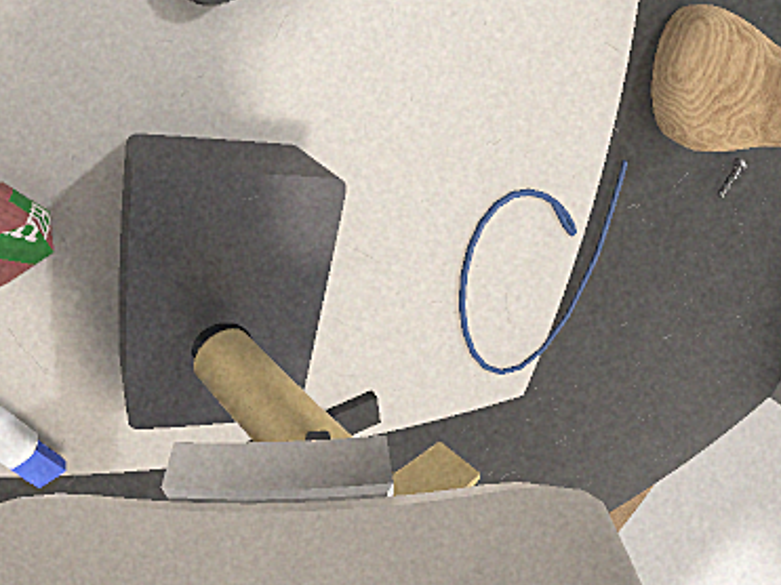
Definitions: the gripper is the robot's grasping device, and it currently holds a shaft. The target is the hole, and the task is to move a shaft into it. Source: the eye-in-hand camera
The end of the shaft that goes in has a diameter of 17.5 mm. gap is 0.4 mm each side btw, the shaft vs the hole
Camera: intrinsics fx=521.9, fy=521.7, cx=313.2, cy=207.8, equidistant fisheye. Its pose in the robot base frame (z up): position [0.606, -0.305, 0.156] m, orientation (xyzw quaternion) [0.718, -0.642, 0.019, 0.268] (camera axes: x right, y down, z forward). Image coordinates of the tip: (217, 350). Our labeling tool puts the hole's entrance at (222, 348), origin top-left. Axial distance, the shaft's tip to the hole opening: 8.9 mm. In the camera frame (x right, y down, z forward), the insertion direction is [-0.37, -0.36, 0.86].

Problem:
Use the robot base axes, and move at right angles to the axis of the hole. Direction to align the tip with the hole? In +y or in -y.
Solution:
-y
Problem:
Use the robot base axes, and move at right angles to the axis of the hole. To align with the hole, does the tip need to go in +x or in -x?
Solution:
-x
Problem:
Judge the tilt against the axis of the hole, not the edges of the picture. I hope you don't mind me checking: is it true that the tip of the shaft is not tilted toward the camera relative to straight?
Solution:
No
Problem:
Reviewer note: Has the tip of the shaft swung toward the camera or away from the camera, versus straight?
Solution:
The tip has swung 14° toward the camera.
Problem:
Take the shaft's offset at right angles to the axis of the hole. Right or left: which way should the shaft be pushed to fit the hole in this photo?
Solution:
It should be pushed to the right.
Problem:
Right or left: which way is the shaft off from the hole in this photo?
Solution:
It's off to the left.
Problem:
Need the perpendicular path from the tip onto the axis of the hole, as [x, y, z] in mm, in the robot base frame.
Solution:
[-6.1, -4.1, 0.0]
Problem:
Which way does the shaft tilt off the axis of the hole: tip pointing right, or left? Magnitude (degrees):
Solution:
left, 17 deg
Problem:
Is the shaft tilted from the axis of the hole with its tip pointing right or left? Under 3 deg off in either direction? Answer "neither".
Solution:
left
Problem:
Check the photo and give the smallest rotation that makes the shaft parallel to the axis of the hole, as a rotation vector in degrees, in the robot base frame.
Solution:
[-21, 6, 0]
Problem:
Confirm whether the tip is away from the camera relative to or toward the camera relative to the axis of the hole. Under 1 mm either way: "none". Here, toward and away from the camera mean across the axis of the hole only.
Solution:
toward
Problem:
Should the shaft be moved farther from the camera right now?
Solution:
Yes
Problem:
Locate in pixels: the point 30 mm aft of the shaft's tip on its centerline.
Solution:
(287, 424)
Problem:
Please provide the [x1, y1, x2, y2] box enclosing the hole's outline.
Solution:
[191, 322, 252, 373]
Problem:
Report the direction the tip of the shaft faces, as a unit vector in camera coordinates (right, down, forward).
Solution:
[-0.65, -0.44, 0.62]
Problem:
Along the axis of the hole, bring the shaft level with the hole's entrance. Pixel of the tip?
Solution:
(210, 332)
